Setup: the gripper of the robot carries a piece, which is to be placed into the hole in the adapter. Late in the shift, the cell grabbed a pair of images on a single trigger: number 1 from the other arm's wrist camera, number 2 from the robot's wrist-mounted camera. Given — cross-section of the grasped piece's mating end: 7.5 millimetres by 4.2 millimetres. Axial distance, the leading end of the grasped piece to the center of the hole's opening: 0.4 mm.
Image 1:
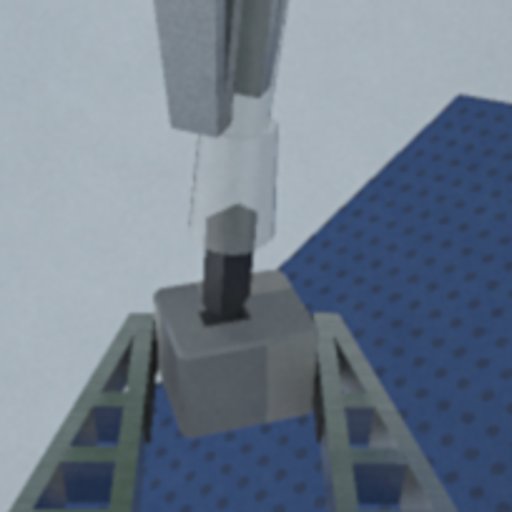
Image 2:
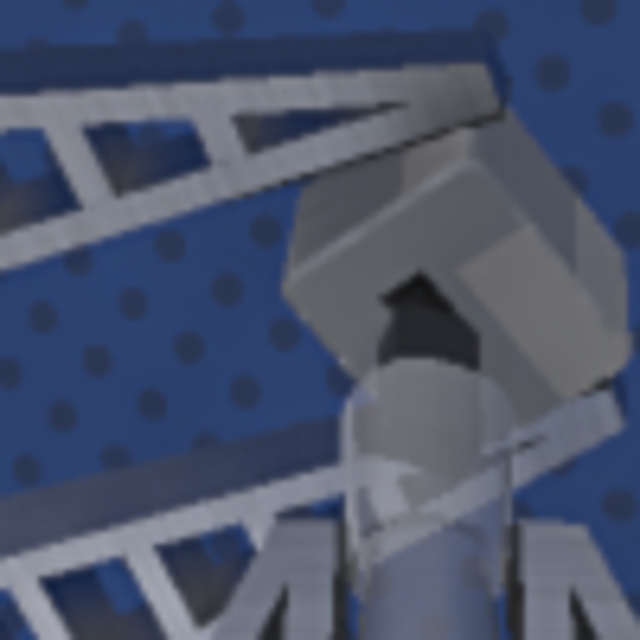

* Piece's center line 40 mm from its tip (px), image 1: (242, 79)
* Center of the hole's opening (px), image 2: (428, 317)
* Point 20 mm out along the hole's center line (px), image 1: (222, 208)
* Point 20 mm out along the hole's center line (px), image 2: (418, 443)
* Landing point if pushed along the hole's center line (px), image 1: (225, 315)
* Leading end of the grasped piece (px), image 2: (428, 320)
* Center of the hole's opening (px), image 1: (224, 315)
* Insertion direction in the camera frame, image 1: [0.01, 0.82, 0.57]
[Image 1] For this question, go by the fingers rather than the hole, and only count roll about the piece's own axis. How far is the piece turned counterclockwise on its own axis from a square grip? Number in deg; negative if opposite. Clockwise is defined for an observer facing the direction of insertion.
-21
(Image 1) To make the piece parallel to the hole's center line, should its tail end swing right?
No
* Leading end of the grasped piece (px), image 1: (225, 313)
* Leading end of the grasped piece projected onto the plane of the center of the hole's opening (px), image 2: (428, 318)
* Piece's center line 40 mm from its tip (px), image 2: (428, 629)
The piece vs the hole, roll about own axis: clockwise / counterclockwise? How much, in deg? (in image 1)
Counterclockwise, 32 deg
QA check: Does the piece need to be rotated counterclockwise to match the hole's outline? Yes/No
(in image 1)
No
